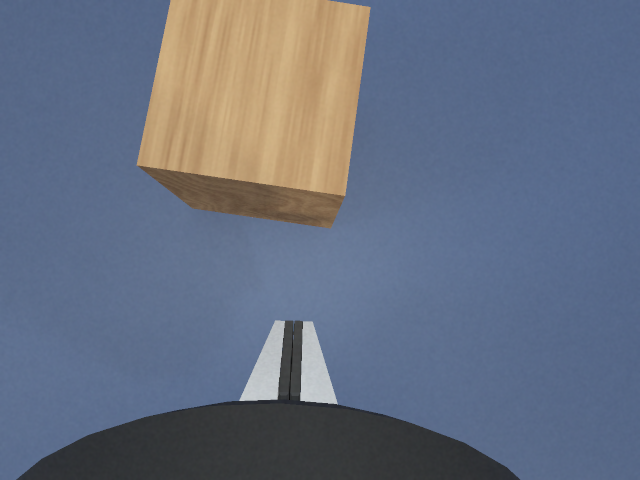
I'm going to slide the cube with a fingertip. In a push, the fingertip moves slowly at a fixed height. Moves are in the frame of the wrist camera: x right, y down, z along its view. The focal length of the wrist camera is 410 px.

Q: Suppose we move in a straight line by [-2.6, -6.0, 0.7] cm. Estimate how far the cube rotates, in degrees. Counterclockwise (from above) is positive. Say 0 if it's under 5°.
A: -34

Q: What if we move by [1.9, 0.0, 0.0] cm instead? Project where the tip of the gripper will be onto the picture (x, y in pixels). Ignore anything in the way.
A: [360, 340]

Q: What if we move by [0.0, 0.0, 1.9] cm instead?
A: [297, 325]

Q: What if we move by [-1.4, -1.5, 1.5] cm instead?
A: [253, 279]
